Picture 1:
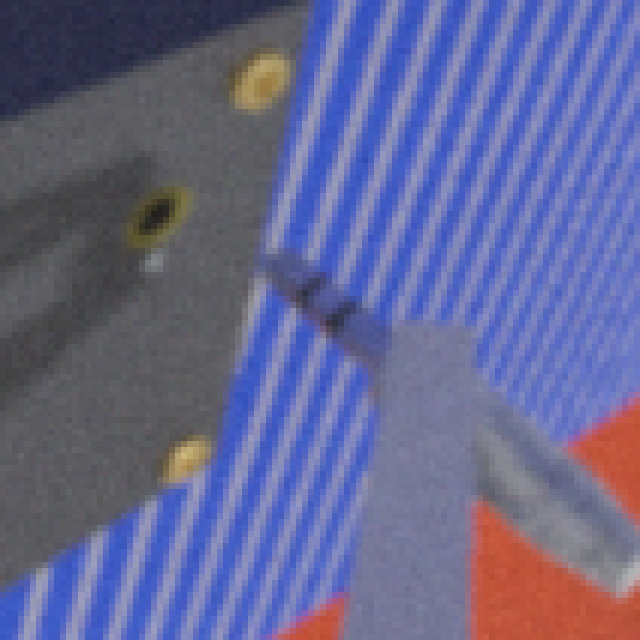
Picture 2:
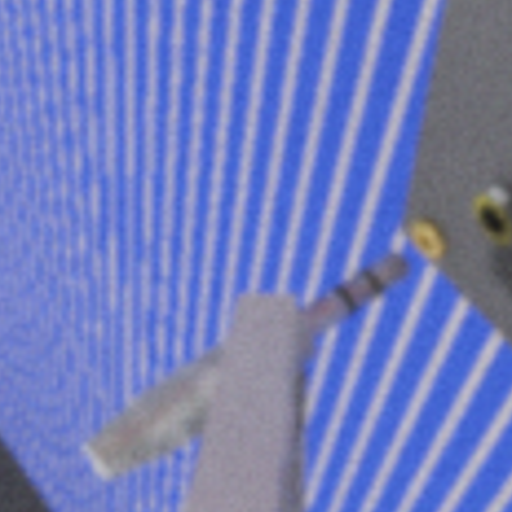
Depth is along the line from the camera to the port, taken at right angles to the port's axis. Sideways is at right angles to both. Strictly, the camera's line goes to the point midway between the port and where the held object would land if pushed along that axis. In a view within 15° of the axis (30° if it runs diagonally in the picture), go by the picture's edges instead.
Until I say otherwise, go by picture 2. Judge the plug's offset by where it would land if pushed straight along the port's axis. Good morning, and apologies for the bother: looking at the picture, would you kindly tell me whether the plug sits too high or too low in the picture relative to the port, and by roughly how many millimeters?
Too high, by 1 mm
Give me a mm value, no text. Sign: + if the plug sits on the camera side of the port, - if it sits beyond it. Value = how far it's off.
-3
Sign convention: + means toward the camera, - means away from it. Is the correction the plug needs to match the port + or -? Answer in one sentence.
The correction is +.
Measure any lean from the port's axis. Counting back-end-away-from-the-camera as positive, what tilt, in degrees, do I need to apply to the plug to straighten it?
-2 degrees
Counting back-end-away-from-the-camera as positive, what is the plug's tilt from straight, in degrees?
2 degrees
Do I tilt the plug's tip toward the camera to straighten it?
No.
